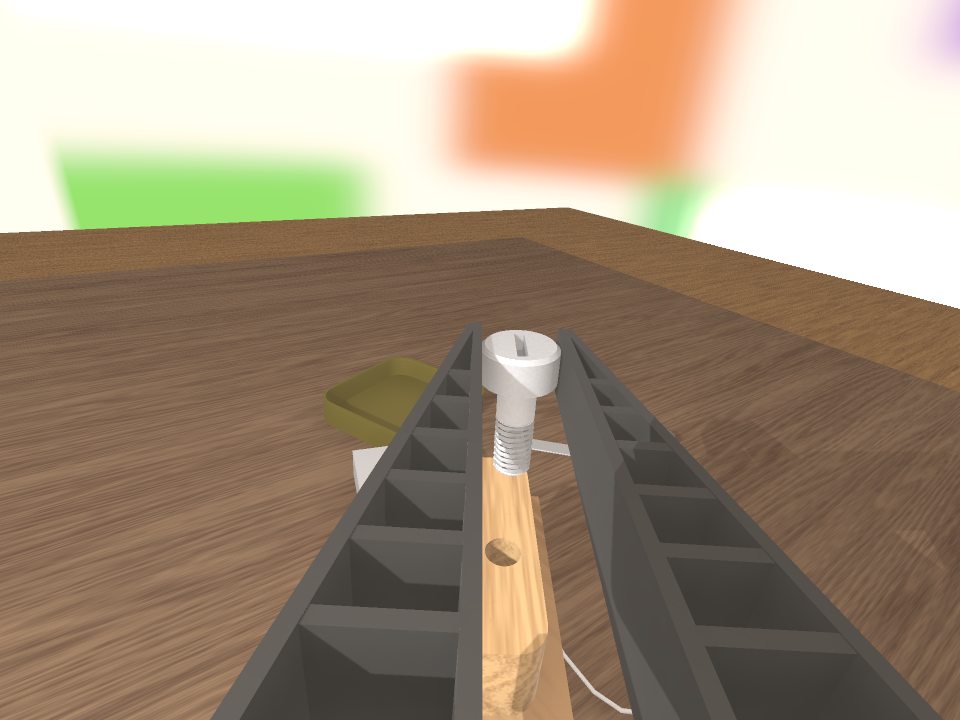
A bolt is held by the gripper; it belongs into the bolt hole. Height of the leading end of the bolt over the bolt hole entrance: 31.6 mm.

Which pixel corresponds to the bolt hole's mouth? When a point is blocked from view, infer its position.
(502, 551)

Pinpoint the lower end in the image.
(511, 464)

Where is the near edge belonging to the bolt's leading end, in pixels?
(509, 476)

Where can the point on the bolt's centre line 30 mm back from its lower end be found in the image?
(519, 364)

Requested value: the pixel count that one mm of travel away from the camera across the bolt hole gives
2.6

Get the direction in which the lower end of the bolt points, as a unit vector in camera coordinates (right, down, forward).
[-0.03, 0.89, 0.45]

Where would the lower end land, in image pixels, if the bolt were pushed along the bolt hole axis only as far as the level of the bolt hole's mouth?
(500, 551)

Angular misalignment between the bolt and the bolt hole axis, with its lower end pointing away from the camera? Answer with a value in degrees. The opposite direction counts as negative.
1

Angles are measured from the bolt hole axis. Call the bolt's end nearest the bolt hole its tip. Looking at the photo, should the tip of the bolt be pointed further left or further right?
It should be pointed further left.

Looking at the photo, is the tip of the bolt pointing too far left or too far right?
It's pointing too far right.
